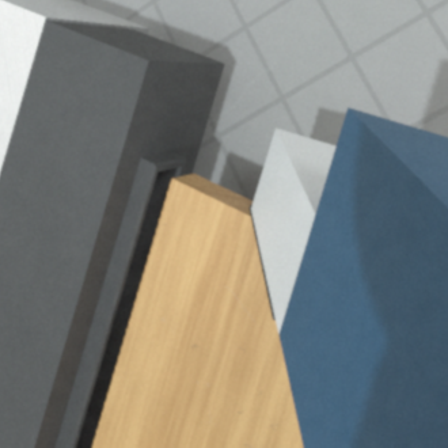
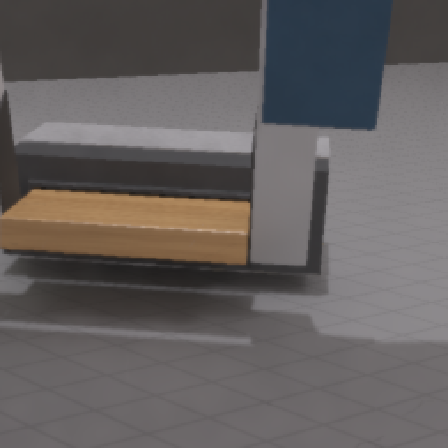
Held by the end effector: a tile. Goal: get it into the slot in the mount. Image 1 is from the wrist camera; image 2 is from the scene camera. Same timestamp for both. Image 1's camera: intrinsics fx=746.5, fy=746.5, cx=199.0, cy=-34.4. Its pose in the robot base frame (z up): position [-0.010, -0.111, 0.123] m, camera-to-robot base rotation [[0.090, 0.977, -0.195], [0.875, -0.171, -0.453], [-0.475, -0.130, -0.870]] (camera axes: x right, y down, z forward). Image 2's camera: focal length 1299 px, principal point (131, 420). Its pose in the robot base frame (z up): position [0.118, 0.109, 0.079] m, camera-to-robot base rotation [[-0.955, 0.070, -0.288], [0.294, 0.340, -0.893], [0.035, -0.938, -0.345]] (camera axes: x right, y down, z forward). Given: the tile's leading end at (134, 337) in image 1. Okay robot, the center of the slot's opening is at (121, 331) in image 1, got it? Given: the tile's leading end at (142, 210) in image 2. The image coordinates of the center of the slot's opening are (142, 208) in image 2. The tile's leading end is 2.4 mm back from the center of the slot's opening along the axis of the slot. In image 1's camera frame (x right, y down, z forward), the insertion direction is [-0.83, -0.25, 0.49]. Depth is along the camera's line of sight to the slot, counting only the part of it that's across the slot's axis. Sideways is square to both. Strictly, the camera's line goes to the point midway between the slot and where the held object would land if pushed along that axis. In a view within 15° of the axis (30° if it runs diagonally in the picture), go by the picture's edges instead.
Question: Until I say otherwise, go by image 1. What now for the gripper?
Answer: It's lined up and straight, so push it straight in.
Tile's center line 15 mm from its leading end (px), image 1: (215, 389)
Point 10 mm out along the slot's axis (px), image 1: (174, 364)
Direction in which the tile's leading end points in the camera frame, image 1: [-0.83, -0.25, 0.50]
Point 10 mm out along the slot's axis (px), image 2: (137, 216)
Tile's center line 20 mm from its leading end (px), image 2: (131, 226)
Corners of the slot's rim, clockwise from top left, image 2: (33, 186), (255, 199), (253, 231), (32, 217)
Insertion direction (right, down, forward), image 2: [0.13, -0.34, 0.93]
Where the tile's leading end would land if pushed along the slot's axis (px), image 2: (143, 208)
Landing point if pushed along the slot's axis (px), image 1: (122, 330)

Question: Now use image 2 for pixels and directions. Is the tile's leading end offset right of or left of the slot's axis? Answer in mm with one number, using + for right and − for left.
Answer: 0.3

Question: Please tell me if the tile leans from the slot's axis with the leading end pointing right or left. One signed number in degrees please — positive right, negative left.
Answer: 0
